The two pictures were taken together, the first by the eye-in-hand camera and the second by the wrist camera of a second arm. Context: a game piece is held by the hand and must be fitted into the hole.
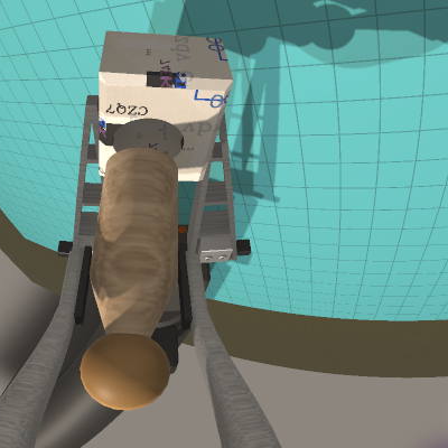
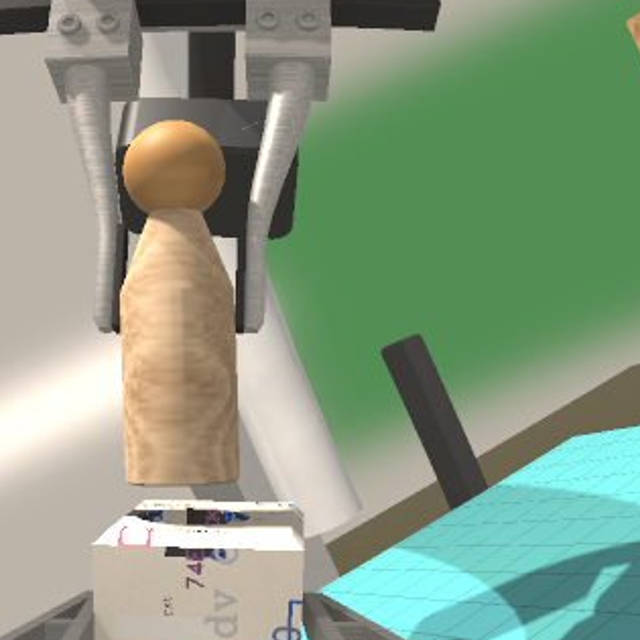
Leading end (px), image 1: (141, 169)
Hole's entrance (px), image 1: (148, 143)
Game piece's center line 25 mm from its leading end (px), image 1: (136, 244)
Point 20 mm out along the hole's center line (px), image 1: (147, 198)
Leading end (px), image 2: (183, 481)
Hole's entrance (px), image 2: (193, 516)
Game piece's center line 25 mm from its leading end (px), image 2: (178, 346)
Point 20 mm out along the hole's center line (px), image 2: (194, 411)
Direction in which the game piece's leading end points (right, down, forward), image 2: [0.03, 0.99, 0.12]
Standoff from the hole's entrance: 7.2 mm
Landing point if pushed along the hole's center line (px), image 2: (182, 518)
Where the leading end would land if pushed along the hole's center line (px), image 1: (142, 150)
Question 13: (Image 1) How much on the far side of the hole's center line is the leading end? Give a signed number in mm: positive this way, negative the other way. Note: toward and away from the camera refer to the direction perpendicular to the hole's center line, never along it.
3.7
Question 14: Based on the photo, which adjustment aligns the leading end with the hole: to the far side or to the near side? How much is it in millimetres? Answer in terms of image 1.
3.7 mm to the near side
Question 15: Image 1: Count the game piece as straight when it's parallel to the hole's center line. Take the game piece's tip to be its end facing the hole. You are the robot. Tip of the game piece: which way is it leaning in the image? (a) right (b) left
a
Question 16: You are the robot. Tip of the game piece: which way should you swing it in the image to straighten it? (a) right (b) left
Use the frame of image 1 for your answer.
b
